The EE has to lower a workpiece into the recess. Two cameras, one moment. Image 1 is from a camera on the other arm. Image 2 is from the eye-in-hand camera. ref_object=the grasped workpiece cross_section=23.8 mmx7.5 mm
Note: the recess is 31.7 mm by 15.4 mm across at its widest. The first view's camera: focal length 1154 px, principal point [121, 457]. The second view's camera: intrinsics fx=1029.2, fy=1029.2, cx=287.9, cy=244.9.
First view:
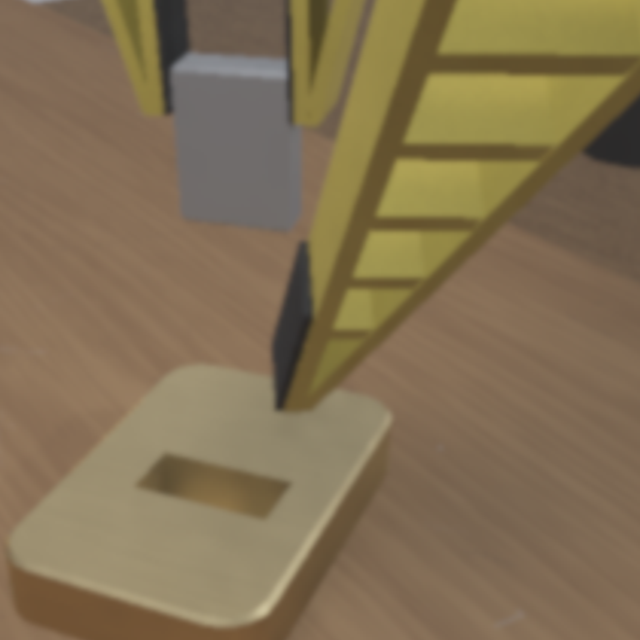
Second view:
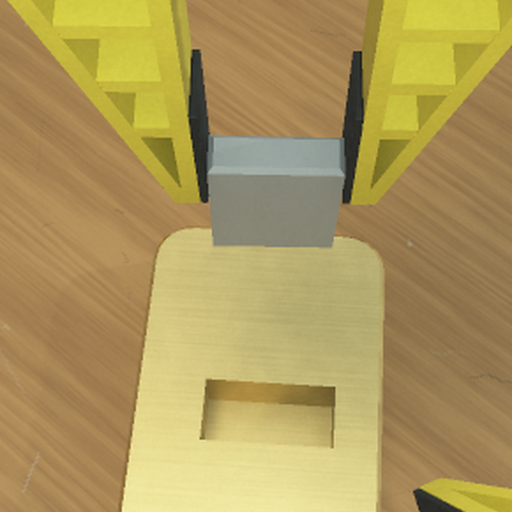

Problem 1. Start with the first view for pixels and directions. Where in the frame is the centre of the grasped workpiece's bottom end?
[241, 220]
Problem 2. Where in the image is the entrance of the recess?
[212, 484]
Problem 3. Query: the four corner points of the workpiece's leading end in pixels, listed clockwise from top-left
[197, 208], [295, 220], [287, 232], [187, 220]
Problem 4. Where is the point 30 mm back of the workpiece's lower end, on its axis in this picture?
[235, 78]
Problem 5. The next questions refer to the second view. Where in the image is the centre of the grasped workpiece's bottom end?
[272, 231]
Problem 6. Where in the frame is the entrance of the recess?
[268, 412]
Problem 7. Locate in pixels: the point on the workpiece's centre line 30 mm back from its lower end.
[276, 161]
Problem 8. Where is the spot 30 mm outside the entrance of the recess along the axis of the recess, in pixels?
[269, 364]
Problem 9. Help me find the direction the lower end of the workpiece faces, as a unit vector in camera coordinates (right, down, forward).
[-0.03, 0.40, 0.92]
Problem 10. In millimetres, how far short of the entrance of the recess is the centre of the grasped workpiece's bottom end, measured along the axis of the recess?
55 mm
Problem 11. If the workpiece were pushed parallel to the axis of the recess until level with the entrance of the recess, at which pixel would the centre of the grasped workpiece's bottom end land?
[270, 341]
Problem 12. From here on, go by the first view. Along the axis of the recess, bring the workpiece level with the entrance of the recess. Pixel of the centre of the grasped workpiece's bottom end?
[243, 442]
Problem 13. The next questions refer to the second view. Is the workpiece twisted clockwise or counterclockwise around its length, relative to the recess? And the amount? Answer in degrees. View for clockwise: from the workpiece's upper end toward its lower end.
counterclockwise, 3°
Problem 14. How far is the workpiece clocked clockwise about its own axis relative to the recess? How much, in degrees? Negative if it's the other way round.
-3
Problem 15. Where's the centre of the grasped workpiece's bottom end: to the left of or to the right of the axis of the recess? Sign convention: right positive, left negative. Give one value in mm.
0
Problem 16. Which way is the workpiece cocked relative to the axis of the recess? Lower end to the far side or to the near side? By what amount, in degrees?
far side, 6°
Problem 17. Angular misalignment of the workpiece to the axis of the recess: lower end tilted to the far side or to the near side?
far side
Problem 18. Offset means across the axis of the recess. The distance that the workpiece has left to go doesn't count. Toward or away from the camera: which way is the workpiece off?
Away from the camera
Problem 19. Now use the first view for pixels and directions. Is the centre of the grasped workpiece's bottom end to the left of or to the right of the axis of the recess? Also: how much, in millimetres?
right, 7 mm
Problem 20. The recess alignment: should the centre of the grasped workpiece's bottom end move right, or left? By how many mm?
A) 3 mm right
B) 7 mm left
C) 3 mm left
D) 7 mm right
B
